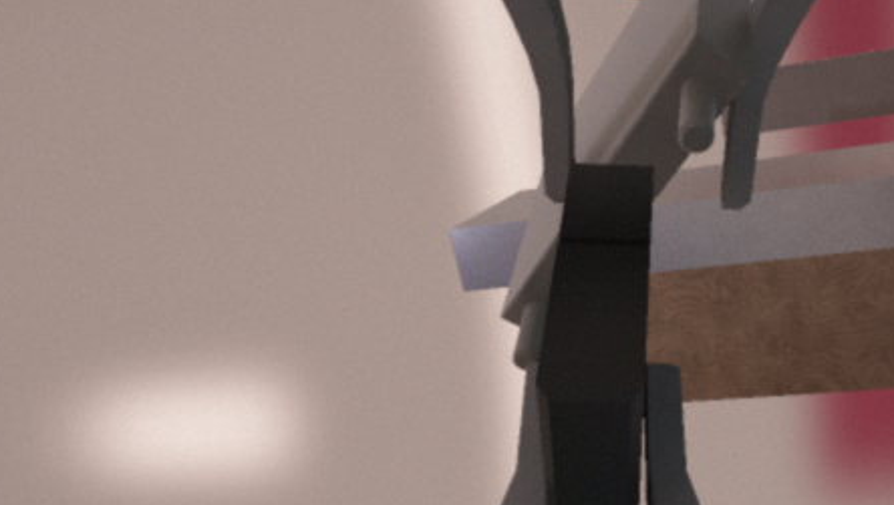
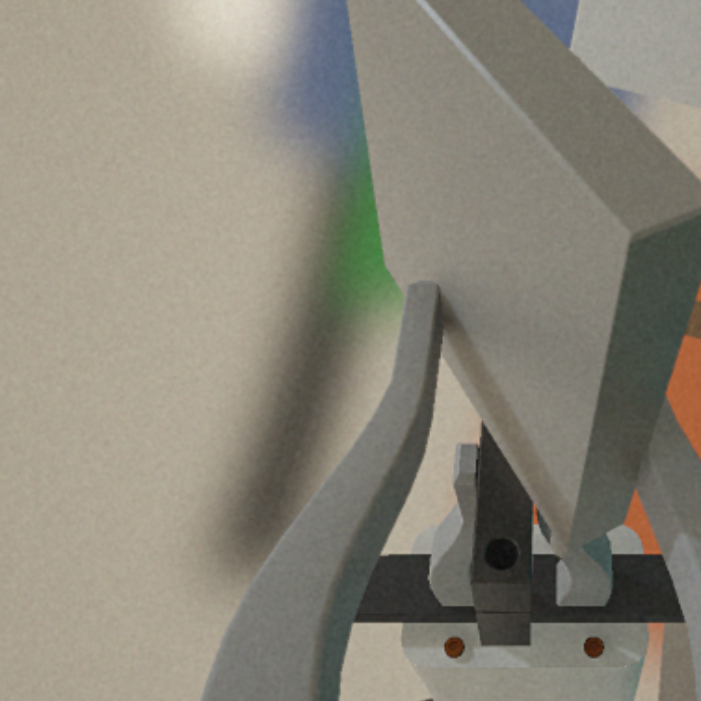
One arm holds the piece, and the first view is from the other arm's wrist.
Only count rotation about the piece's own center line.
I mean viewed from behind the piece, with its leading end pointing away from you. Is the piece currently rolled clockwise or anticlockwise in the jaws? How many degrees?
31 degrees anticlockwise
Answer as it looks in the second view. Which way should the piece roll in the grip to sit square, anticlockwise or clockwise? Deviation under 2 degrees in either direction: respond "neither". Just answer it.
clockwise
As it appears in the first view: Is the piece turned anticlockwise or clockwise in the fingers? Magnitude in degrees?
31 degrees clockwise
